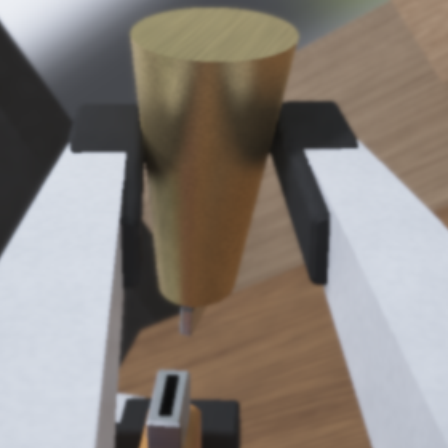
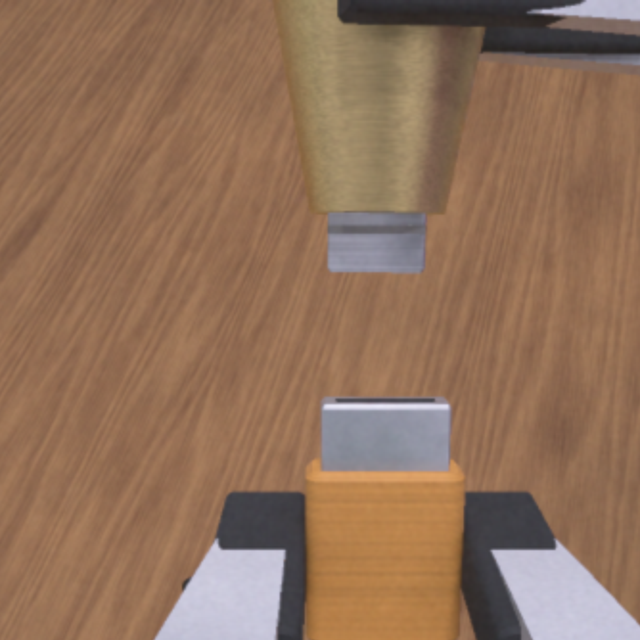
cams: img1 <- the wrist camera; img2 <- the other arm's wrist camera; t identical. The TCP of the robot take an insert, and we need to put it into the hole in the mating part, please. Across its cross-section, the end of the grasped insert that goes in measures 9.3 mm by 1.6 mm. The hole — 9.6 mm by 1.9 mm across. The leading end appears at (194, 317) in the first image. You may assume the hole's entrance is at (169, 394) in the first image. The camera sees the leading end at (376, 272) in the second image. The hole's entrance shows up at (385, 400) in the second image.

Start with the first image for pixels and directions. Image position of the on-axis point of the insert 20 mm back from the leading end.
(205, 179)
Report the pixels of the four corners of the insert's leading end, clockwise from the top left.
(198, 300), (209, 302), (191, 336), (179, 333)
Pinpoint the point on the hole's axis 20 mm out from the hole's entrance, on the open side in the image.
(167, 263)
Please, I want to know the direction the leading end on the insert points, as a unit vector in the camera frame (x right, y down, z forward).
[-0.05, 0.94, 0.35]
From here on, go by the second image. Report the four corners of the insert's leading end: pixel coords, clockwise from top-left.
(329, 271), (332, 271), (423, 272), (421, 272)
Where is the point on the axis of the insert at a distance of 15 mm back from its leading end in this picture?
(379, 107)
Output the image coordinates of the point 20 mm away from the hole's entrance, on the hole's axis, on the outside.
(388, 182)
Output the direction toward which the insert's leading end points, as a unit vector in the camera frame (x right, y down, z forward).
[-0.01, 0.98, 0.22]
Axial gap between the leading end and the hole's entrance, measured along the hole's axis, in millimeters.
12 mm
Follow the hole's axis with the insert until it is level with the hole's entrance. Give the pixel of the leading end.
(374, 393)
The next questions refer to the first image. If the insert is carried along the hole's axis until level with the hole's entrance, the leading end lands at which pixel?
(195, 392)
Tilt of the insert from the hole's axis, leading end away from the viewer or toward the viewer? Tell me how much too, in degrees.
1.0° away
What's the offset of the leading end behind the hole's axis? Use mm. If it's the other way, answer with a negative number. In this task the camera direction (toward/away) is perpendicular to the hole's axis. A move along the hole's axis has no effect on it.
0
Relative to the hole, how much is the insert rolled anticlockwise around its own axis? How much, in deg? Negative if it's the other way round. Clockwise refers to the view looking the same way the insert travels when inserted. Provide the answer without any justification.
-10.6
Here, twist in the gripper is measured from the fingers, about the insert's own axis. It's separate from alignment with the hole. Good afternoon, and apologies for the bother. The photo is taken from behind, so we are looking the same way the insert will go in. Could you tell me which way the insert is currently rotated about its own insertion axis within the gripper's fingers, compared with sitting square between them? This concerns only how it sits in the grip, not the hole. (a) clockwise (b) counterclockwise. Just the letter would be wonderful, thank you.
a
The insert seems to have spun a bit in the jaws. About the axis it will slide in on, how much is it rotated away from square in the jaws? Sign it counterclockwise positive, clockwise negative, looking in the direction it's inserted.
-18.3°
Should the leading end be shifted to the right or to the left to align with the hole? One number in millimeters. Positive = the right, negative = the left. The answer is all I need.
-4
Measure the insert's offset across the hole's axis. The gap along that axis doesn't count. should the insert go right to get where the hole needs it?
no
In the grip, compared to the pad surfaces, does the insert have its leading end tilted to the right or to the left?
Left
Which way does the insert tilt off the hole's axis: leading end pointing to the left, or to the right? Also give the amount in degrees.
3.8° left
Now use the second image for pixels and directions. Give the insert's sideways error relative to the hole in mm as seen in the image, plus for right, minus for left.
-1 mm
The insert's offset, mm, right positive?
-1 mm
